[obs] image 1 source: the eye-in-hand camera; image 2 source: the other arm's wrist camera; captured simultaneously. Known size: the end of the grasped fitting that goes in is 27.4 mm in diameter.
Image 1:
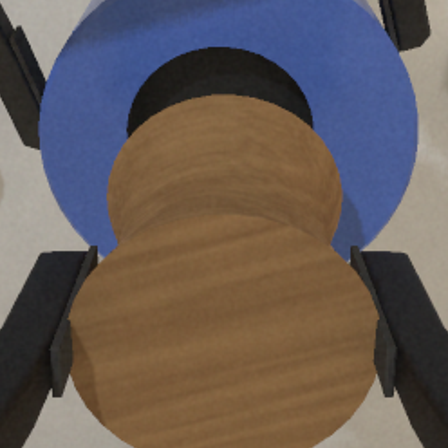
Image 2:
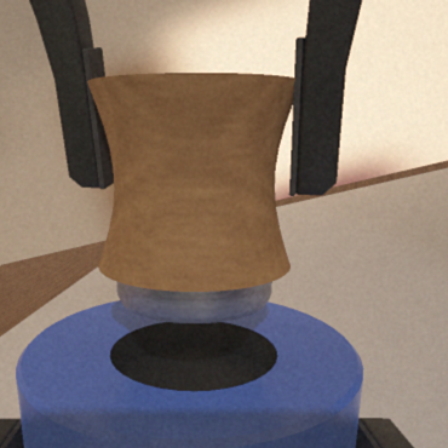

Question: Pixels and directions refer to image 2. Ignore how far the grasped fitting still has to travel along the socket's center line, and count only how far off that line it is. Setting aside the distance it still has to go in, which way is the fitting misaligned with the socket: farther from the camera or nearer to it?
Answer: Farther
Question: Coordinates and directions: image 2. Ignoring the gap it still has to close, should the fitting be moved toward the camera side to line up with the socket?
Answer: Yes
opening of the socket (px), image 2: (193, 350)
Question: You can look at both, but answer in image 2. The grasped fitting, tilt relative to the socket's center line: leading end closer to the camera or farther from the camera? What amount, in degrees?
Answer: 0°
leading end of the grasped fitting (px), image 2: (194, 296)
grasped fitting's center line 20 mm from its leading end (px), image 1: (224, 260)
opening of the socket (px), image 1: (220, 134)
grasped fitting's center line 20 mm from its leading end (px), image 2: (194, 184)
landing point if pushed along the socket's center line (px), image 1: (225, 151)
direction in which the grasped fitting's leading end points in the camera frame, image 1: [-0.01, -0.34, 0.94]
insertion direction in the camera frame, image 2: [0.00, 0.95, 0.31]
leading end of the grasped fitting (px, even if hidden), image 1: (224, 179)
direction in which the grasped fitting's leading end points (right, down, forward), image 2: [0.00, 0.95, 0.31]
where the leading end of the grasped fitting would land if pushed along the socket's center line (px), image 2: (194, 343)
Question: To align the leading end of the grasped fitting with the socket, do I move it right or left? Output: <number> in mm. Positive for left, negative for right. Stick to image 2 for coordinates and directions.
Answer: 0.1
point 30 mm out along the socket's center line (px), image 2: (193, 180)
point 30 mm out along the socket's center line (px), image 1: (218, 244)
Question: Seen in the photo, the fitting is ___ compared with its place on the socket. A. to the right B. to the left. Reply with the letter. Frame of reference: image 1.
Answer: A
